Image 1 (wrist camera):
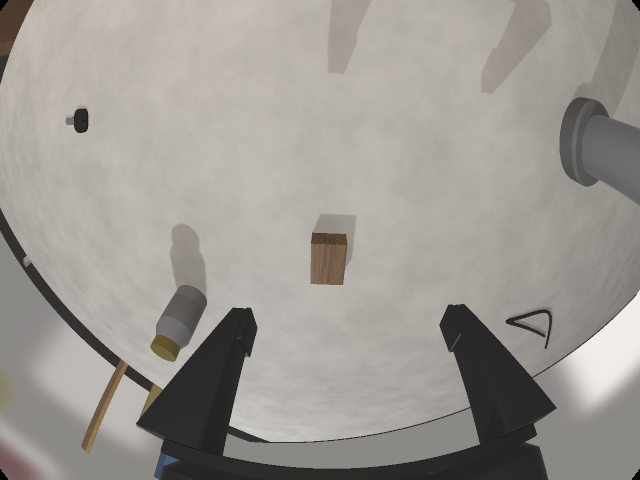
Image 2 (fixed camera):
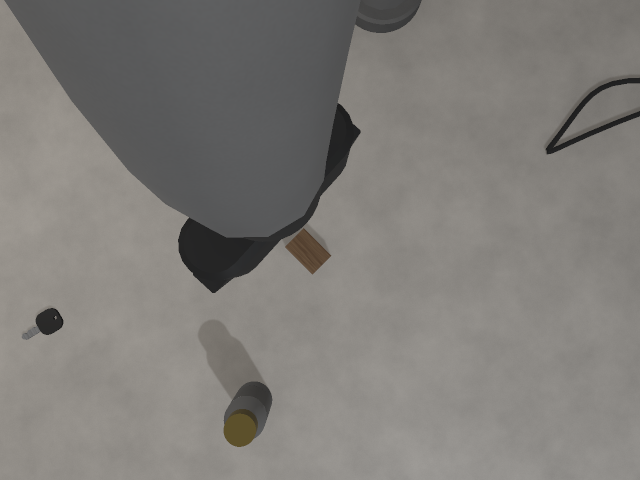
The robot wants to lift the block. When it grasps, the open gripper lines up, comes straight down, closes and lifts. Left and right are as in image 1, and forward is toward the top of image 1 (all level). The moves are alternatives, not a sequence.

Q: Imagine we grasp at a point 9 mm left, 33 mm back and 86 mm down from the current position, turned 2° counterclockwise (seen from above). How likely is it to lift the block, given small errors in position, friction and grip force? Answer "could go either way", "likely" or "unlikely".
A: likely

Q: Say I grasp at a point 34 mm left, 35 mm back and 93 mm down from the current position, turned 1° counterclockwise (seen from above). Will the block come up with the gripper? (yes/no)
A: yes

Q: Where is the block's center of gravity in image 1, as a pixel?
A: (328, 259)

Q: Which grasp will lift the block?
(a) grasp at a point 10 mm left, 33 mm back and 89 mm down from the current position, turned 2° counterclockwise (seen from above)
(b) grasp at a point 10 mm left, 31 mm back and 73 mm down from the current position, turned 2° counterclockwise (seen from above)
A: (a)

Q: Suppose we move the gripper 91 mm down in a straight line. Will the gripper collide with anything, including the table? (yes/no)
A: no

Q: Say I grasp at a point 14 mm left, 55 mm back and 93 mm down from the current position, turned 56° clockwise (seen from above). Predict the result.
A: It slips out as the fingers close.

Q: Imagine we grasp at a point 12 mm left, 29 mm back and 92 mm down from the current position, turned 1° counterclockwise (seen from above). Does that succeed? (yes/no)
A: yes

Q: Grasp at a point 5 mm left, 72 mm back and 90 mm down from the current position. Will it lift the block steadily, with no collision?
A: No

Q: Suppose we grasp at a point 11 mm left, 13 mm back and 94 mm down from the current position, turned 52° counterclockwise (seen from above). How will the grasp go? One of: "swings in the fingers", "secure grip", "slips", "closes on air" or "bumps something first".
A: slips

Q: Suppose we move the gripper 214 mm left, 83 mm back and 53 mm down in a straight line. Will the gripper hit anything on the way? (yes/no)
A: yes

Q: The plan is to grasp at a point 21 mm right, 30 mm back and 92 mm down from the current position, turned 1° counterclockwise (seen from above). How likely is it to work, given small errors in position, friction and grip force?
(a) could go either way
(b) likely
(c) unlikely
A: a

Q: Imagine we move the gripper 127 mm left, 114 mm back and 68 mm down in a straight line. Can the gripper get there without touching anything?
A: No.
